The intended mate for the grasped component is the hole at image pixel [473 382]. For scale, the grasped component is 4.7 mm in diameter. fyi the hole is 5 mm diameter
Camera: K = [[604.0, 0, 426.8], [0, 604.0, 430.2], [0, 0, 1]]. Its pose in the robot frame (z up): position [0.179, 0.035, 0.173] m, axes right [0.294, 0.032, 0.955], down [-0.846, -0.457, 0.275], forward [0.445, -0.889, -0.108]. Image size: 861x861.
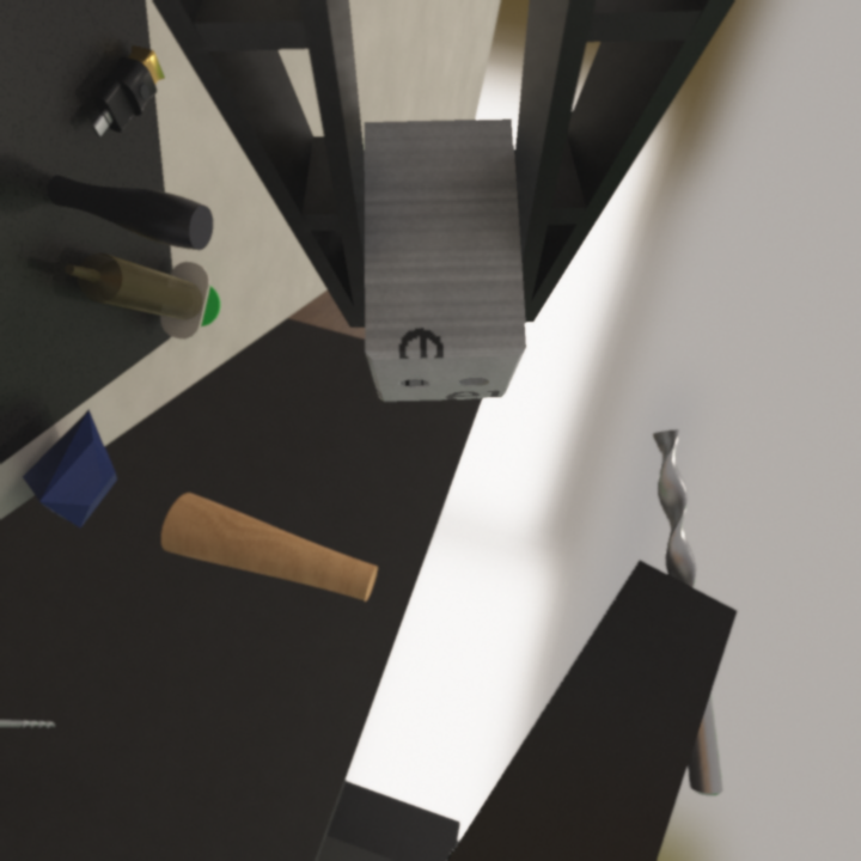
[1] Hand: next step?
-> Shift the grasped component 0.0316 m left and 0.0091 m to the near side. Then push it straight in.
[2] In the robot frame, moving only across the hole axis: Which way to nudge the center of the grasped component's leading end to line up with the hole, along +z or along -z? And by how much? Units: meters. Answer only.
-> 0.0311 m -z
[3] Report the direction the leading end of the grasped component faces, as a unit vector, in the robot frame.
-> [0.91, 0.25, -0.32]
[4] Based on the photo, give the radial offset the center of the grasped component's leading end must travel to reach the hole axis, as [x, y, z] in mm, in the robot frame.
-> [-10.8, -0.1, -31.1]
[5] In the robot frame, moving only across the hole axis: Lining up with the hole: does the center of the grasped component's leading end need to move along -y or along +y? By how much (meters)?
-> 0.0001 m -y
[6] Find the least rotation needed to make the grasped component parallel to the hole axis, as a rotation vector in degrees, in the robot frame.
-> [0, 0, 0]
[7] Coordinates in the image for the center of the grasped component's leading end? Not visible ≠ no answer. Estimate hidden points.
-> (665, 431)
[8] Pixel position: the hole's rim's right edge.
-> (487, 381)
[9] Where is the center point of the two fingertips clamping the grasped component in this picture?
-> (684, 582)
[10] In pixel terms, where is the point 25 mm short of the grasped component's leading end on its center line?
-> (682, 581)
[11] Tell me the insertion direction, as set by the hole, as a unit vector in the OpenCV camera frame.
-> [-0.03, -0.98, 0.21]
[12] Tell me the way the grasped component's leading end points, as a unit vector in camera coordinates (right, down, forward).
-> [-0.03, -0.98, 0.21]
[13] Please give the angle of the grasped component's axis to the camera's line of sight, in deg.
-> 79
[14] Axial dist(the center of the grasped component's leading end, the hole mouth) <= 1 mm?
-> No
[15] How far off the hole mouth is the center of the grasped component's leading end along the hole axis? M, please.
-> 0.0094 m
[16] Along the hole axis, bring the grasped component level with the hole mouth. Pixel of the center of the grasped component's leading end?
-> (659, 379)
